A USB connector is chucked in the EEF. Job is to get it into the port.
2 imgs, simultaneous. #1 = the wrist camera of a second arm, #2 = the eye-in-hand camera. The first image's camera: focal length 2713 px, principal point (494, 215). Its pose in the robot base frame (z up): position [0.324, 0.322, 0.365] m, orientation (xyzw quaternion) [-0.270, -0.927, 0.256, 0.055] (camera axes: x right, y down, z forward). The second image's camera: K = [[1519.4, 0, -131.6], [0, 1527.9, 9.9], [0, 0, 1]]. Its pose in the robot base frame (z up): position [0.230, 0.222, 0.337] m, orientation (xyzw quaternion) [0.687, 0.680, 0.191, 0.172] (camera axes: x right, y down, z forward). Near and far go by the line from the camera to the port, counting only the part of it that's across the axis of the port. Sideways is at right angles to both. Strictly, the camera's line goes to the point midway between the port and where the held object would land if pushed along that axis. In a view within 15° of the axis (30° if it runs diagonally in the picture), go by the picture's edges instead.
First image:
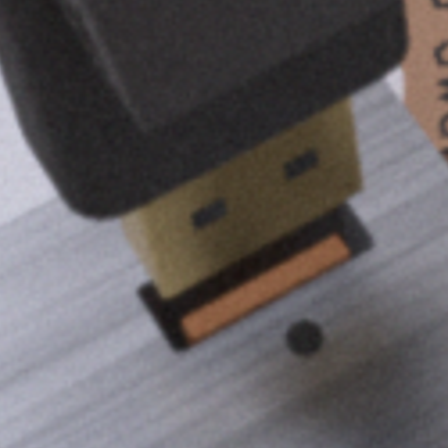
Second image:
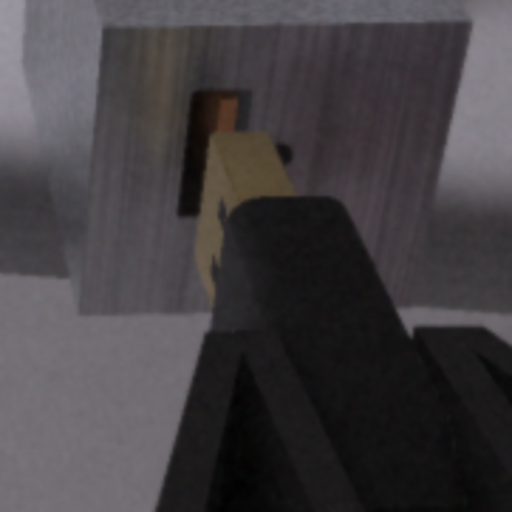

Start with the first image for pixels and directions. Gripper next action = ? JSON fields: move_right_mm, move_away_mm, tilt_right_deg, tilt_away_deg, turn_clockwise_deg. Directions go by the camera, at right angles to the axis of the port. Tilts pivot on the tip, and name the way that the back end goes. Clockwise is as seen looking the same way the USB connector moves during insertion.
{"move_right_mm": -0.1, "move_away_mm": 0.0, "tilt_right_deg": 0, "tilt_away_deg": 0, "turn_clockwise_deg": 0}
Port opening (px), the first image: (256, 266)
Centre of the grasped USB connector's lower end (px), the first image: (246, 214)
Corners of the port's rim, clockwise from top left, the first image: (132, 288), (332, 179), (378, 245), (176, 357)
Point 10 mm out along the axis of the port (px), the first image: (234, 170)
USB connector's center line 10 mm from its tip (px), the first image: (222, 110)
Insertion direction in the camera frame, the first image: [0.04, 0.50, 0.86]
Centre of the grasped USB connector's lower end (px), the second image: (230, 195)
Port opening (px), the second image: (214, 155)
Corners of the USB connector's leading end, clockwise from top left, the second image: (209, 130), (269, 129), (250, 256), (193, 257)
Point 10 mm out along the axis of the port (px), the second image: (244, 233)
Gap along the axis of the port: 5.5 mm
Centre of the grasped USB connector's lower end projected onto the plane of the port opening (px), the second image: (214, 154)
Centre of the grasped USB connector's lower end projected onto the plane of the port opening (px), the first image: (257, 266)

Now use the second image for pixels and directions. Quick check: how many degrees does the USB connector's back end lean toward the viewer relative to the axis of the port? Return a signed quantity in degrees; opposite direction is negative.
0
